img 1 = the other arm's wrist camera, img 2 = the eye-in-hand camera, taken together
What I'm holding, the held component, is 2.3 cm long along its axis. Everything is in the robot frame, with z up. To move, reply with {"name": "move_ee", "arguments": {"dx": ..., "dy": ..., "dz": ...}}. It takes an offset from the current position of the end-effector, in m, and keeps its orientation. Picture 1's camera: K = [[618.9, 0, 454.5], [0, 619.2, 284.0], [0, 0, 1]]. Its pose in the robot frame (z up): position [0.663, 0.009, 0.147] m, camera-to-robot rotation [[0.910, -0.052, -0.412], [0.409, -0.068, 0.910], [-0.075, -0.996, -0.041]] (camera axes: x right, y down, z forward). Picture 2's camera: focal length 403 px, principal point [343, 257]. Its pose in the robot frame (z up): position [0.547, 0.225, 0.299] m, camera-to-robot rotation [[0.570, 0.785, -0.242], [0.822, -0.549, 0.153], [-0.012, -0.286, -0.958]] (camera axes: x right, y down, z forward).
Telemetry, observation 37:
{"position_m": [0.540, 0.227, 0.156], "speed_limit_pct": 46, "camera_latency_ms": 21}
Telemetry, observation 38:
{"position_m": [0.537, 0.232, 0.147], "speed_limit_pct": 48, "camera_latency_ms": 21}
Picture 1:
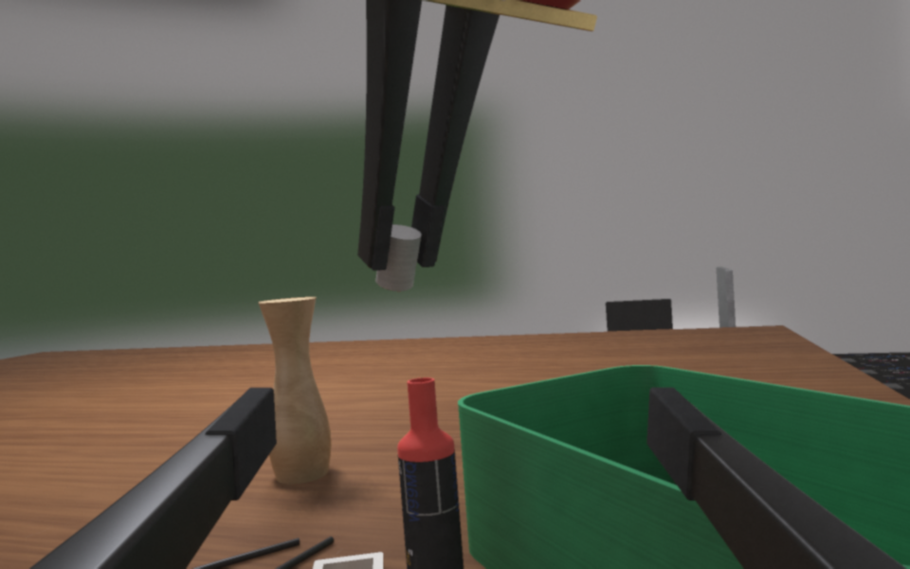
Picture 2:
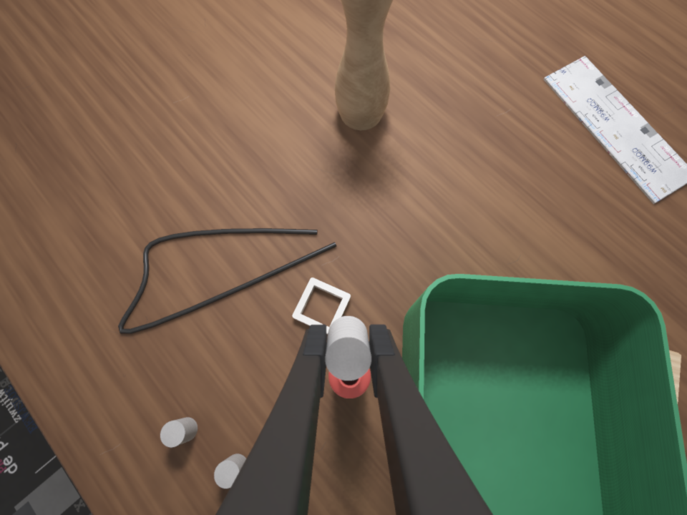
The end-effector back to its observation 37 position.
{"name": "move_ee", "arguments": {"dx": 0.003, "dy": -0.005, "dz": 0.009}}
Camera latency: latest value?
21 ms
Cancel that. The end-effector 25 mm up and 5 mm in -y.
{"name": "move_ee", "arguments": {"dx": 0.000, "dy": -0.005, "dz": 0.025}}
